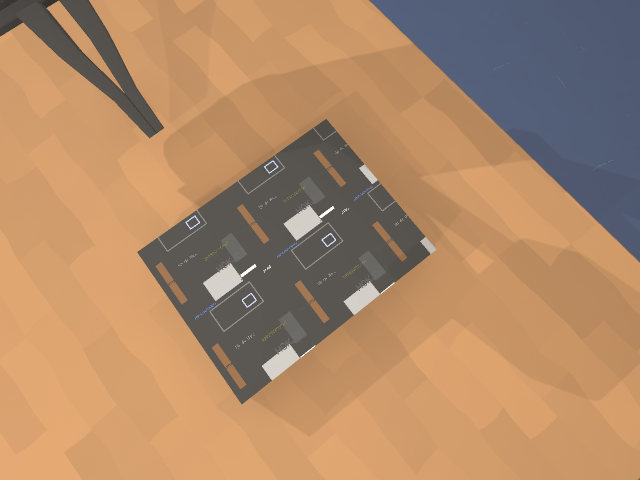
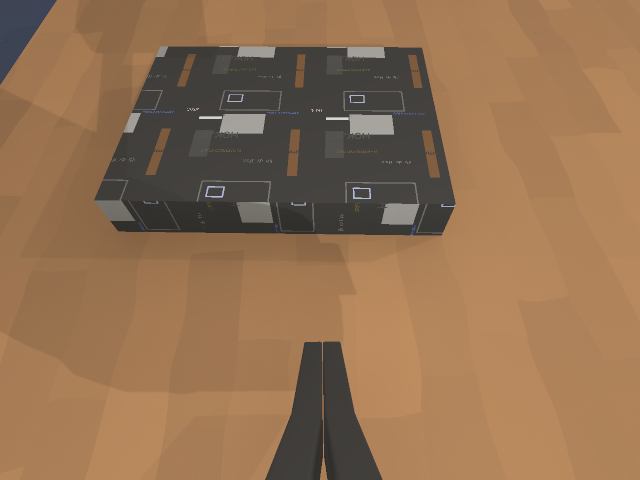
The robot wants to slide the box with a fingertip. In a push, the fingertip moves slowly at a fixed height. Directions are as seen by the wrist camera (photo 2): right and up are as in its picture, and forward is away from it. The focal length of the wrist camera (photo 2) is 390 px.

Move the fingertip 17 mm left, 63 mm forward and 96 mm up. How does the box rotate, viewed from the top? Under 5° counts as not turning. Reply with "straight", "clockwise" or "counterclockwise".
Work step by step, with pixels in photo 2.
The push goes from [322, 362] to [283, 108].
In photo 2, it goes mostly up.
The center of mass is at [285, 130]. Projected to the push's height, it's at [284, 120].
The push's line passes through the center of mass.
Pushing up, through the center of mass, slides it with almost no turn.
Answer: straight
